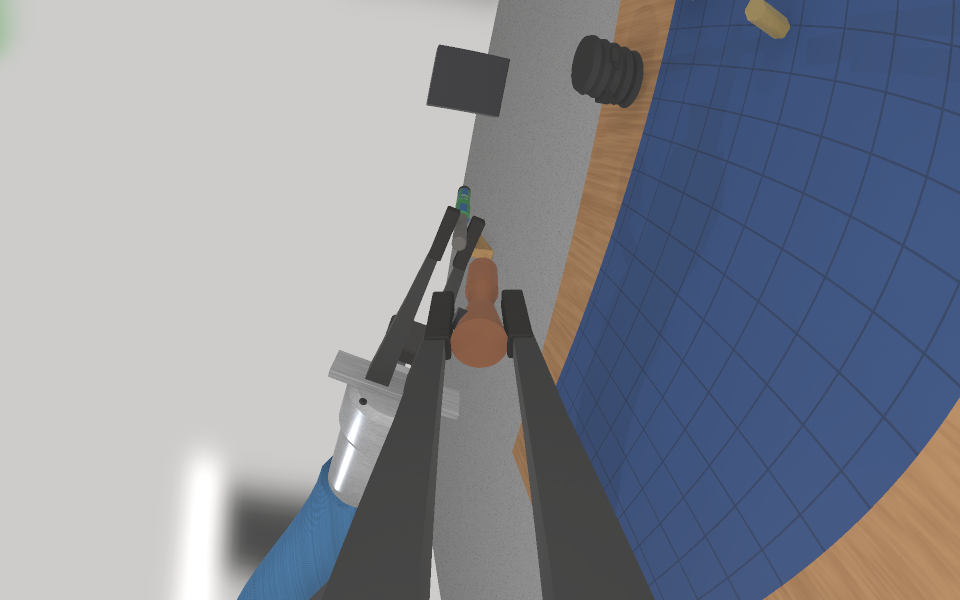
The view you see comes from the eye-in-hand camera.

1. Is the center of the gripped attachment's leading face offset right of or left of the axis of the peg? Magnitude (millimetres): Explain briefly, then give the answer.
Leading end at (482, 271), peg at (458, 244)
Gap along the axis ≈ 28.9 mm
Pushed straight on, it lands at (481, 247)
Its miss has a component of 22.4 px right
Scale that way ≈ 2.19 px/mm
Offset = 22.4 / 2.19 = 10.2 mm
So: right, 10.2 mm

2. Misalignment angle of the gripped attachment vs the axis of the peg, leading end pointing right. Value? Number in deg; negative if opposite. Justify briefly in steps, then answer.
Leading end at (482, 271)
50 mm back along its center line: (479, 338)
If it were straight, that would be at (486, 339)
The difference has a component of 7.1 px left
At about 3.56 px/mm, that's 7.1 / 3.56 = 2.0 mm
Its tail end leans asin(2.0 / 50) = 2° that way, so its leading end points right
So: 2
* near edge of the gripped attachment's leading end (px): (483, 257)
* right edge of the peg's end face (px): (464, 244)
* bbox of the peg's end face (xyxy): [452, 238, 464, 250]
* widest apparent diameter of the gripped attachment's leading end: 30 px
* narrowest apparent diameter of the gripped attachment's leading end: 27 px
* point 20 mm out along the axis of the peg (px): (457, 259)
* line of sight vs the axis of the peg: 19°
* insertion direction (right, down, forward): [-0.02, -0.45, 0.90]
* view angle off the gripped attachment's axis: 22°
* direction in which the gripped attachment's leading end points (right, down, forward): [0.02, -0.44, 0.90]
